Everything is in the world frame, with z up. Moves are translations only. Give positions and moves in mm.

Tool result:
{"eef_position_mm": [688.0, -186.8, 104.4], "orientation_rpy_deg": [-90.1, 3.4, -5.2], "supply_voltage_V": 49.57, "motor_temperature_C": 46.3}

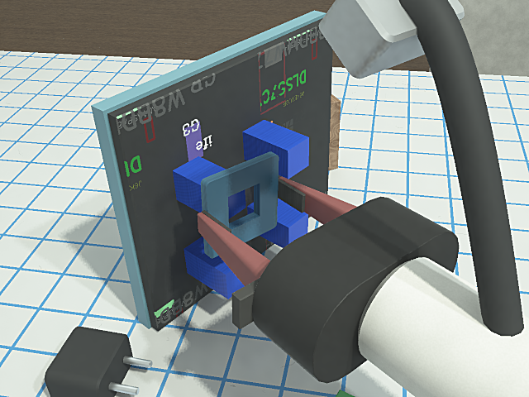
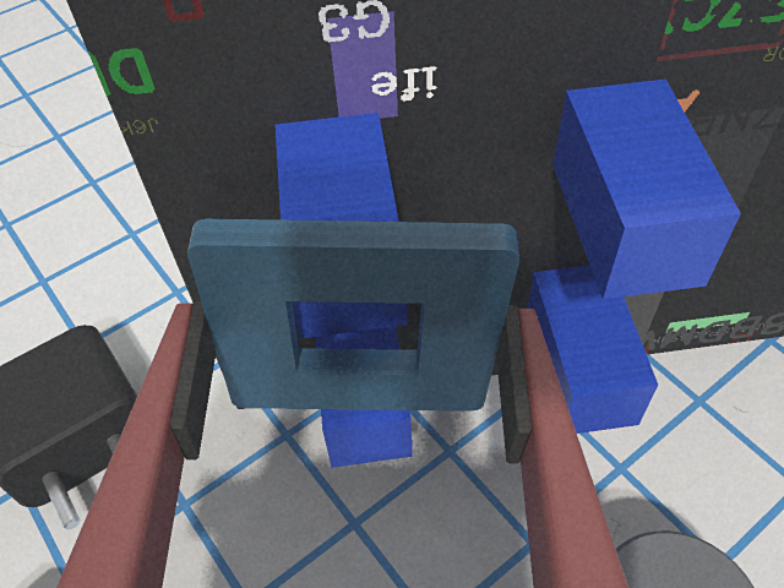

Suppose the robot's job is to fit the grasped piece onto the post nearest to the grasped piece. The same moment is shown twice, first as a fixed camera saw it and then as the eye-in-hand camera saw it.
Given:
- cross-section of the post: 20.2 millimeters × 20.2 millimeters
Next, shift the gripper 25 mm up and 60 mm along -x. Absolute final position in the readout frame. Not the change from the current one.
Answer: [628.0, -186.8, 129.4]
